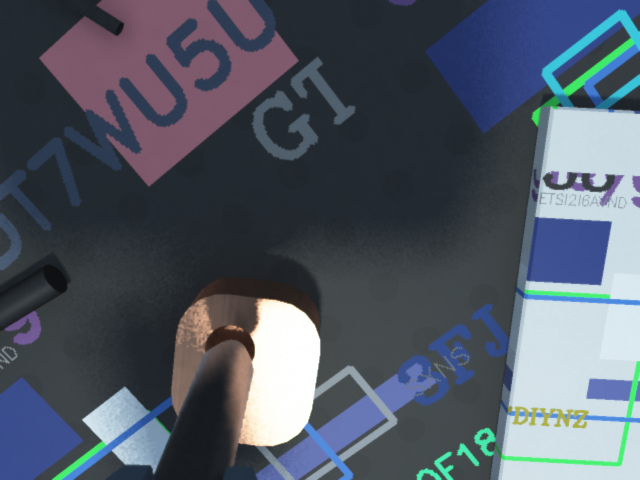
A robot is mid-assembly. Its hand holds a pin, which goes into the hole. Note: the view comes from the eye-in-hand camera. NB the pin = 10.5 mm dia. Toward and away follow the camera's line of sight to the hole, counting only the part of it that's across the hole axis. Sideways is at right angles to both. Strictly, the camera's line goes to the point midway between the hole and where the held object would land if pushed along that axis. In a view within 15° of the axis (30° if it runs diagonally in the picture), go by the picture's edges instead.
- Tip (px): (231, 353)
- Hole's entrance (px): (230, 349)
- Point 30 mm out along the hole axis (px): (200, 420)
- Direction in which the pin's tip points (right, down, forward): [0.00, -0.31, 0.95]
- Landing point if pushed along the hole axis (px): (236, 340)
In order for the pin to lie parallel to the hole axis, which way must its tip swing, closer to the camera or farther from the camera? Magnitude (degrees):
5° farther
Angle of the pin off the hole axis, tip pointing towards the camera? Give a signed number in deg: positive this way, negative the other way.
5
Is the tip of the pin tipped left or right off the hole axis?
Left
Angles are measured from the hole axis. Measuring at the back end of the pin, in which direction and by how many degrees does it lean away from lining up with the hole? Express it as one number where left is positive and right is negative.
-2°
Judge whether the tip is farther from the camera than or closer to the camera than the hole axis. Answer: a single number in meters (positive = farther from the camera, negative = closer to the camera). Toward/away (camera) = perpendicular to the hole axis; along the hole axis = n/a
-0.0025
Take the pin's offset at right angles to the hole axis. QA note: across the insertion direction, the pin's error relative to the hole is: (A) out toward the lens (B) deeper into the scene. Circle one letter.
A
